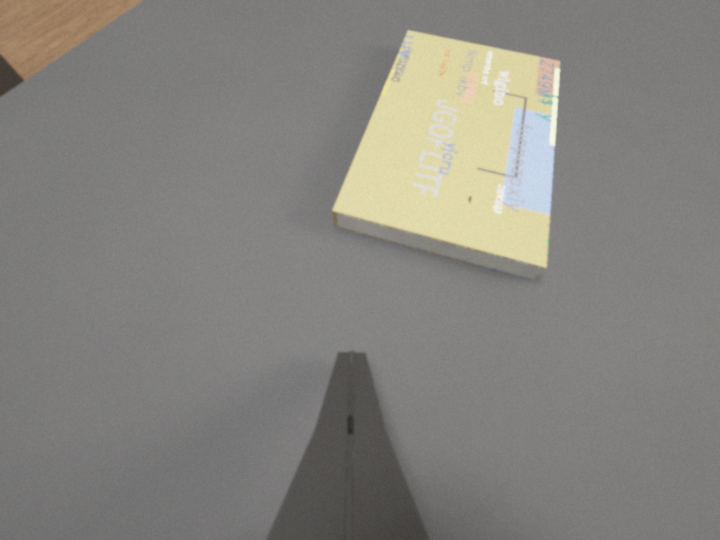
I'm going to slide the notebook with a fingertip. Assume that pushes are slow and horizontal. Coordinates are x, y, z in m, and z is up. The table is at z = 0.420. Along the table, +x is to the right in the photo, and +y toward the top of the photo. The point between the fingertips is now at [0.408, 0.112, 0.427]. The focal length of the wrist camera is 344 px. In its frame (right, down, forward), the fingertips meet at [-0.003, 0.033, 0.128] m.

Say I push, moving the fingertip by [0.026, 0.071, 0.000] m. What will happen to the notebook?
It slides along with almost no turn.

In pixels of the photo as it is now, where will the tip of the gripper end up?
[409, 206]

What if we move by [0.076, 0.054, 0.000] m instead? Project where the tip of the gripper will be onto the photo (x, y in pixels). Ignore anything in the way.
[522, 238]
